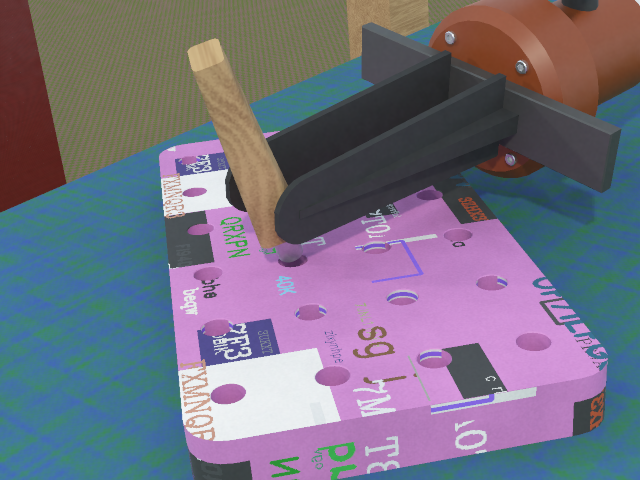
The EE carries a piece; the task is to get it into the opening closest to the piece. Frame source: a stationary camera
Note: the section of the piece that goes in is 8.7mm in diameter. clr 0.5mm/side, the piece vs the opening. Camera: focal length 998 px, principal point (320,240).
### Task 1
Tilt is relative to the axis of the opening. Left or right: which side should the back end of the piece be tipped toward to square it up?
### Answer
Right

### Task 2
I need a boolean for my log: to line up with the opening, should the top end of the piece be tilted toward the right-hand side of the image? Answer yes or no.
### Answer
yes

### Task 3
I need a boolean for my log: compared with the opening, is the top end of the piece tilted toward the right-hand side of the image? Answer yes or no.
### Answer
no

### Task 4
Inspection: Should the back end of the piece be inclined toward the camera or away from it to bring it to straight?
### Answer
The back end should be inclined 16° away from the camera.

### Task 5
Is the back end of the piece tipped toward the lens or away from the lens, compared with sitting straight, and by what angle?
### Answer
Toward the lens, 16°

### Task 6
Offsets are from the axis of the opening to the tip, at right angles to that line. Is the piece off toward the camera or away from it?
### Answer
away

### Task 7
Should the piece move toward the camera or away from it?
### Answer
toward

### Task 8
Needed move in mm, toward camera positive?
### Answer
1.1 mm
